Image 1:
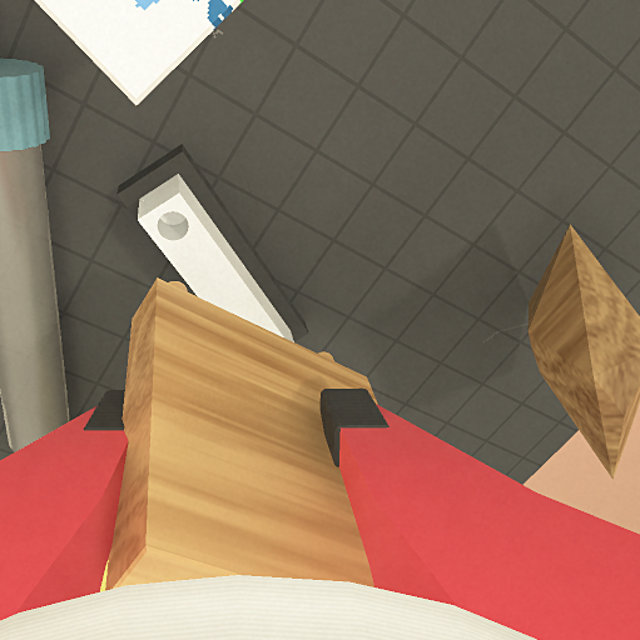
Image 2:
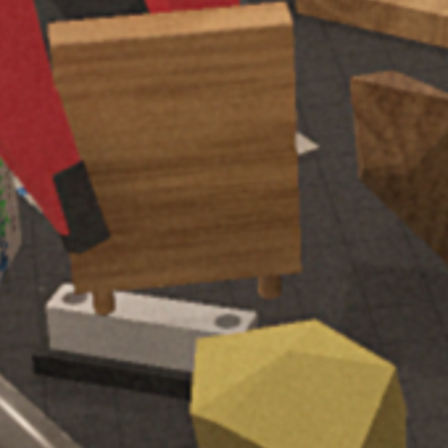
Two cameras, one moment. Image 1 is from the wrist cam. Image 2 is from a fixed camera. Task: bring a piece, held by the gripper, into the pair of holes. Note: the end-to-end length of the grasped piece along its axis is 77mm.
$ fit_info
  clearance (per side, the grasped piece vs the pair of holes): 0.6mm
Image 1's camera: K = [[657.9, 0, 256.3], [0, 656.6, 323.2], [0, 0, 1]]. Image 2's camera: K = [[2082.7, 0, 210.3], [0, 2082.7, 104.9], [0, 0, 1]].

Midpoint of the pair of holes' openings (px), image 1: (224, 293)
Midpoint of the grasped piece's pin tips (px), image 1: (251, 327)
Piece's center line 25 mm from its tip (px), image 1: (263, 393)
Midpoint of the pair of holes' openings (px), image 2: (150, 309)
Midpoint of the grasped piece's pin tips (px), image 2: (187, 302)
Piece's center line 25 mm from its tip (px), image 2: (182, 216)
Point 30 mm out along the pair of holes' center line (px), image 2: (141, 204)
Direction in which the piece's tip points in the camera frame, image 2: [0.05, 0.88, 0.47]
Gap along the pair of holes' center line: 2.9 mm
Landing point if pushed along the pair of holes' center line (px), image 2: (188, 312)
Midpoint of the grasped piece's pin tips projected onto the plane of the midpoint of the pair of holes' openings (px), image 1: (250, 320)
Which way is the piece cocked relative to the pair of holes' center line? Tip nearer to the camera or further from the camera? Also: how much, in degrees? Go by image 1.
1 degree nearer
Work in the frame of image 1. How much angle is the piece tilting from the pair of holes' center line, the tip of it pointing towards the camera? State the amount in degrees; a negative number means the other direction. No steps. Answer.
1
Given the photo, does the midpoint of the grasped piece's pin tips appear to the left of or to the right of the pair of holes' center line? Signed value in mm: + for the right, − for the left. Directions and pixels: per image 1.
5.0
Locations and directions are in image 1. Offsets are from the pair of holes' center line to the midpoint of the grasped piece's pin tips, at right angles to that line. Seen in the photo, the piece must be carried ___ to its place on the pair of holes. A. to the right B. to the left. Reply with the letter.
B
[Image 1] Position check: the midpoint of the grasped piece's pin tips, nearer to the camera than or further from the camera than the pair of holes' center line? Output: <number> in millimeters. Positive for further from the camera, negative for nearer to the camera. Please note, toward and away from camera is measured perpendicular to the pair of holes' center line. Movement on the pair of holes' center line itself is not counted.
8.5
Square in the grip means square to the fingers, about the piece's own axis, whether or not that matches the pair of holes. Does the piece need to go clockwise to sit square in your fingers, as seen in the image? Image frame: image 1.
No
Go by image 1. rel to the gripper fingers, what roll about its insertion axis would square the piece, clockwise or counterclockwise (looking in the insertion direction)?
counterclockwise
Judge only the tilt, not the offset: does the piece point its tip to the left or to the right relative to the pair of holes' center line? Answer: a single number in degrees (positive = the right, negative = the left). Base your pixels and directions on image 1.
1
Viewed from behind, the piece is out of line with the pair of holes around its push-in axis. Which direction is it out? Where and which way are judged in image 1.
Counterclockwise
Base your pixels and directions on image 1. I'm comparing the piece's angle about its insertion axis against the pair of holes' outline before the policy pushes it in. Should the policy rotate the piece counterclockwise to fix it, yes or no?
No.
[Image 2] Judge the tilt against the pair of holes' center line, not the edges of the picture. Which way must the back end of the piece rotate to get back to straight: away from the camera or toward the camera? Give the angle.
Away from the camera, 2°
